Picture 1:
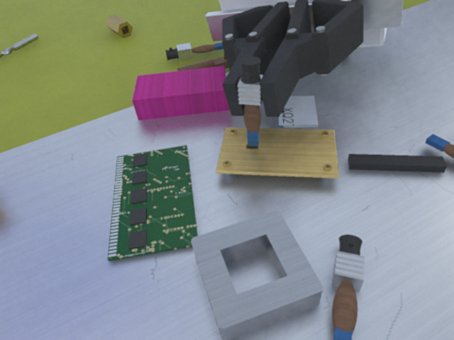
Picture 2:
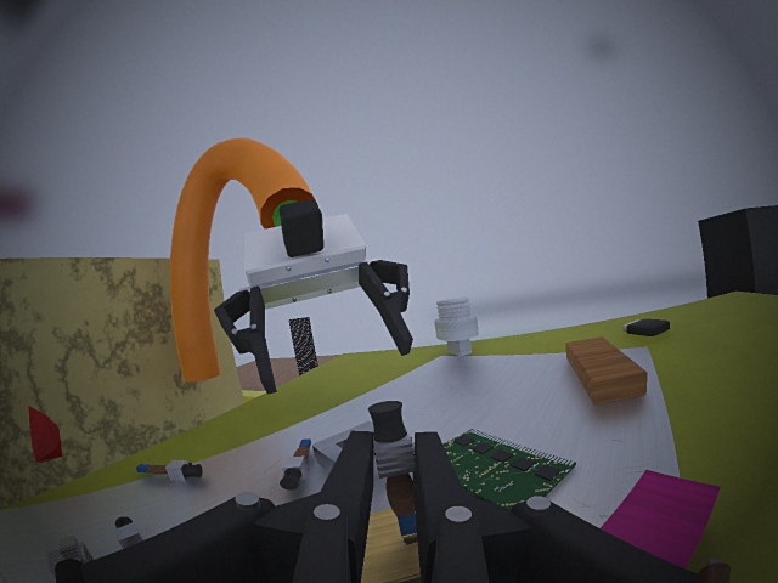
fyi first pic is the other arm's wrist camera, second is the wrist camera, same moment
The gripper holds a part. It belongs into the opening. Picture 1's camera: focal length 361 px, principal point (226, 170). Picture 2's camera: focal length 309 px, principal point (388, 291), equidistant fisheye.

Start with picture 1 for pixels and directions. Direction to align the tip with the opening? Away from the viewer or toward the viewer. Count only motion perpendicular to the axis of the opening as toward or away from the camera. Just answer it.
away

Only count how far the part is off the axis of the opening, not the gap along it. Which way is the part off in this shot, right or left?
It's off to the right.

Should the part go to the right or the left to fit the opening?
It should go to the left.

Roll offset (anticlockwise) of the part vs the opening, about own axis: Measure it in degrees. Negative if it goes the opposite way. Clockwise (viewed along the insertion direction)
-6.2

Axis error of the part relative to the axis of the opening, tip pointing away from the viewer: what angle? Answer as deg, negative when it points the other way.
0.0

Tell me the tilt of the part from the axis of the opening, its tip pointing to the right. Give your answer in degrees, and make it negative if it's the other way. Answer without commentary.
0.0

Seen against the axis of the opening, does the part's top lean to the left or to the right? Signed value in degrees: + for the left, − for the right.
0.0

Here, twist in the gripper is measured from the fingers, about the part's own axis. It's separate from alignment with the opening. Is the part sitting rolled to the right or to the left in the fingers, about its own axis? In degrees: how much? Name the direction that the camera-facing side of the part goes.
7.8° right

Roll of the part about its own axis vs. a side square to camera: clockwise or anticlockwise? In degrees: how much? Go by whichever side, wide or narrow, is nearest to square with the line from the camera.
Unclear from this view: somewhere between 38.0° clockwise and 4.0° clockwise. A closer look or another angle would help.

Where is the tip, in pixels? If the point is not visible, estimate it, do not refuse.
(253, 143)

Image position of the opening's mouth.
(252, 146)

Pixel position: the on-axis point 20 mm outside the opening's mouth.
(250, 118)

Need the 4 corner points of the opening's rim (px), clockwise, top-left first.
(246, 143), (258, 144), (257, 148), (246, 148)

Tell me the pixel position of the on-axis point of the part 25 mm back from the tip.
(251, 107)

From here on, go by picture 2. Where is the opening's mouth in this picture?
(413, 538)

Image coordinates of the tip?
(409, 531)

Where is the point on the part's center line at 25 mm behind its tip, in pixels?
(398, 478)

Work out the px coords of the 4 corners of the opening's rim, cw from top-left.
(402, 537), (421, 532), (424, 539), (405, 544)

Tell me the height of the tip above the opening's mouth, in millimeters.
3

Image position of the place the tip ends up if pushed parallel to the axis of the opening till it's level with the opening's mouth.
(410, 537)

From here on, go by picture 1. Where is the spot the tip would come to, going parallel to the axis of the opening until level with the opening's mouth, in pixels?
(253, 147)
